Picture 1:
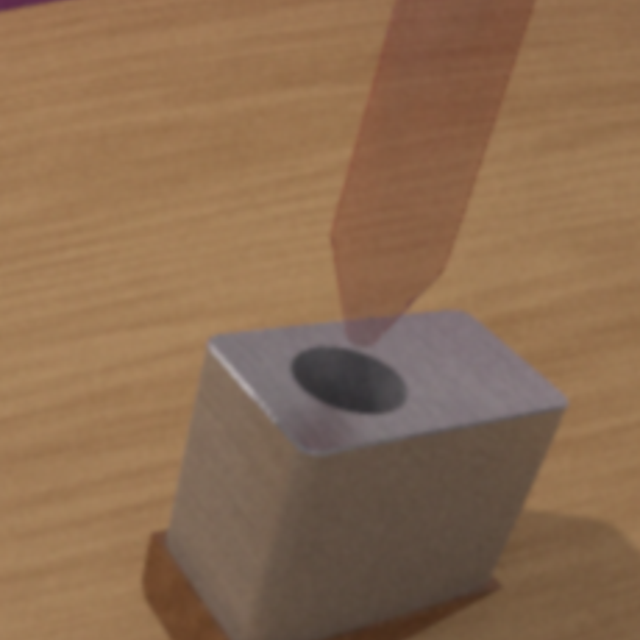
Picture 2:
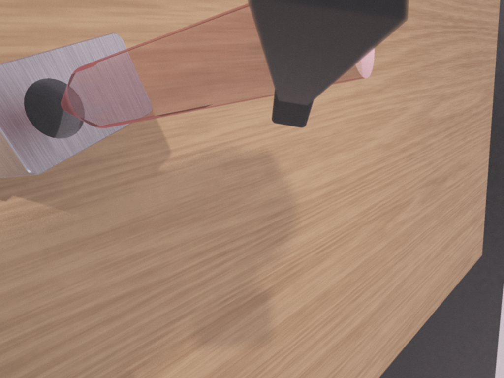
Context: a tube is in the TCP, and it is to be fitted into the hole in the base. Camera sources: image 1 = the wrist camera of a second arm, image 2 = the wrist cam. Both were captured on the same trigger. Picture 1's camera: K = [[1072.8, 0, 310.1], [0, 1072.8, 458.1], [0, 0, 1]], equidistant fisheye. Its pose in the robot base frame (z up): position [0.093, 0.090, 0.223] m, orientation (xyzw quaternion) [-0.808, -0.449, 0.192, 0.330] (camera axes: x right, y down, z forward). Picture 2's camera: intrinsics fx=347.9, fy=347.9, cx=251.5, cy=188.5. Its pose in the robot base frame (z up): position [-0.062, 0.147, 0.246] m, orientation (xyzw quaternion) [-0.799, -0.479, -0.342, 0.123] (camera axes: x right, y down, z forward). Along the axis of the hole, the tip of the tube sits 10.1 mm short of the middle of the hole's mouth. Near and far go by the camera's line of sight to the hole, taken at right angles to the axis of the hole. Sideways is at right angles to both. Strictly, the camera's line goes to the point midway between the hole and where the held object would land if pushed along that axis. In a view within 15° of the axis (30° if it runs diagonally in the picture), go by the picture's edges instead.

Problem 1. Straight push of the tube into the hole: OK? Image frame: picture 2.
Yes. It's lined up and straight, so guide it straight in.
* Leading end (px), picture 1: (360,339)
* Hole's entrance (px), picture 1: (349,379)
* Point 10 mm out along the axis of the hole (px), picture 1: (361,340)
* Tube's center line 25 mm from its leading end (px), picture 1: (392,234)
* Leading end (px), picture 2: (67,105)
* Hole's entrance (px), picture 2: (56,108)
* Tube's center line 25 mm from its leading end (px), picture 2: (103,95)
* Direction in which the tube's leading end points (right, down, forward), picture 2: [-0.84, 0.02, 0.55]
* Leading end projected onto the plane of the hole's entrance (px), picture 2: (55,108)
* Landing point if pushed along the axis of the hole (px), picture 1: (347,379)
